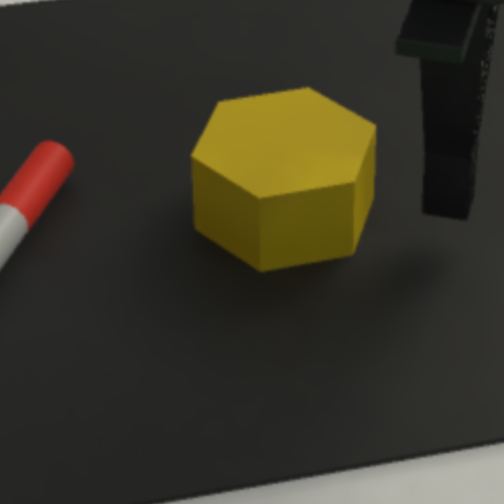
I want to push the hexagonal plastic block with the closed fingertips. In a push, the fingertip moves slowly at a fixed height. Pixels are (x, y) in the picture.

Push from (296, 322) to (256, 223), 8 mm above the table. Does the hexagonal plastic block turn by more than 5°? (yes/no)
yes
